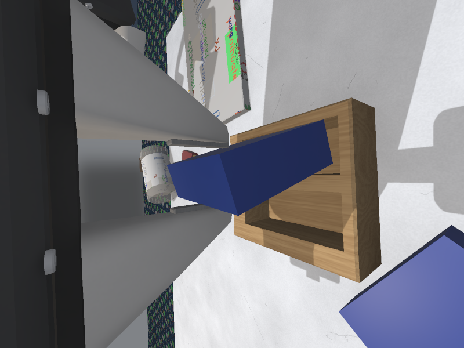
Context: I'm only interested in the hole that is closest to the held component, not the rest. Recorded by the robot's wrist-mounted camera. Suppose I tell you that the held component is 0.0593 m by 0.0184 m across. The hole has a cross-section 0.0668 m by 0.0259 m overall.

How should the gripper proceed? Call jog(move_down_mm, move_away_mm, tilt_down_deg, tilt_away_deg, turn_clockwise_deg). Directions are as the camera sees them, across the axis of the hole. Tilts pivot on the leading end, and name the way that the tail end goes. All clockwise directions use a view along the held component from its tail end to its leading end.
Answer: jog(1.7, 3.9, -17, -2, 0)
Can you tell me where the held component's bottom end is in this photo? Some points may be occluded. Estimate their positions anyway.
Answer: (276, 150)
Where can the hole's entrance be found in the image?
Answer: (279, 153)
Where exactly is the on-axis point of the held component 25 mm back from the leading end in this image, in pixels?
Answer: (239, 164)
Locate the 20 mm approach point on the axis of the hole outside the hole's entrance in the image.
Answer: (253, 152)
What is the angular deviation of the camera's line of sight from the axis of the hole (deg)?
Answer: 40
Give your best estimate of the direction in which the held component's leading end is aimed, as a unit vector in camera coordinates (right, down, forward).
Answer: [0.80, -0.33, 0.50]
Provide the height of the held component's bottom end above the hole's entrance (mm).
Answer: 7
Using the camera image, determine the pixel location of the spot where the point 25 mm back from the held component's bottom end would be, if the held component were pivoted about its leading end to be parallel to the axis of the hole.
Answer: (239, 148)
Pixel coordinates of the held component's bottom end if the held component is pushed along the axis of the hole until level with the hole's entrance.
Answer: (284, 150)
